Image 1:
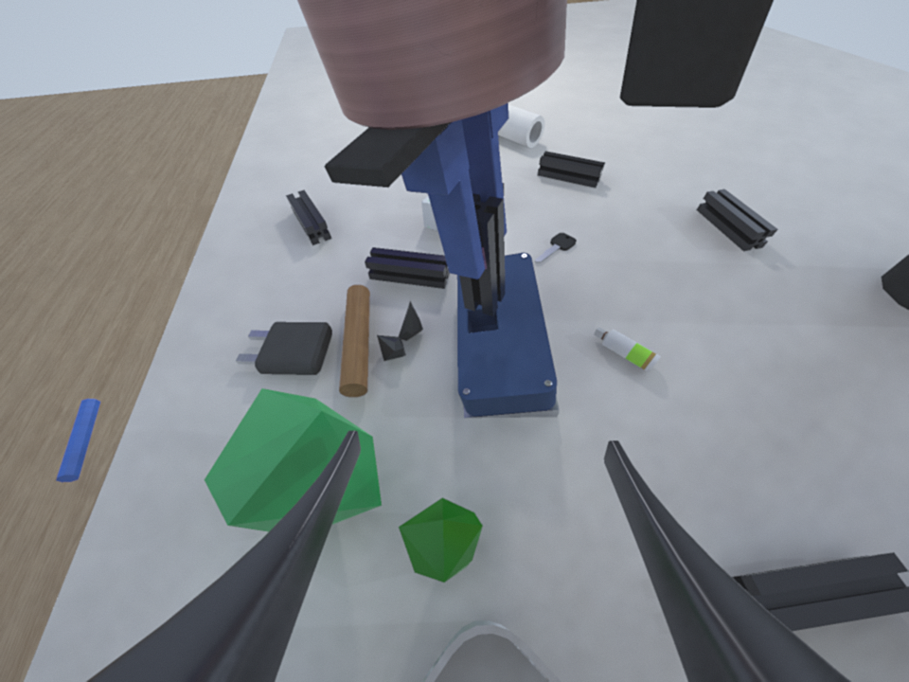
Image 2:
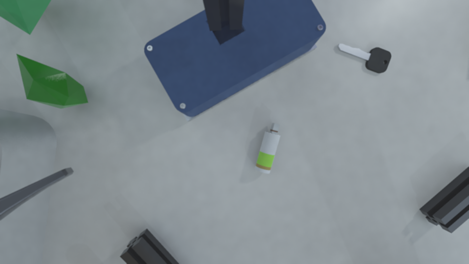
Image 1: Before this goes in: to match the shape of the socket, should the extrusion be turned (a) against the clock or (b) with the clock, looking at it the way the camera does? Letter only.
a
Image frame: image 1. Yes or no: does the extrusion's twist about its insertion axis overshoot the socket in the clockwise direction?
Yes
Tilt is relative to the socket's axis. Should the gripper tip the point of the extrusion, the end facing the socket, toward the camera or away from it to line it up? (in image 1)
Toward the camera
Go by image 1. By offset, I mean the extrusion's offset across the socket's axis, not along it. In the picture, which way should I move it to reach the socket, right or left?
left
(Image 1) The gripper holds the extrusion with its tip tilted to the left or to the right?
The tip is tilted to the left.
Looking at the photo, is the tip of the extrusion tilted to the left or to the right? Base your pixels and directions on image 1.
To the left.
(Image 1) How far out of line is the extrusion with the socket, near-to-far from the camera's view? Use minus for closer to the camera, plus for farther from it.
-2.8 mm
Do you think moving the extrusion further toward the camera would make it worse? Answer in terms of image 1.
Yes
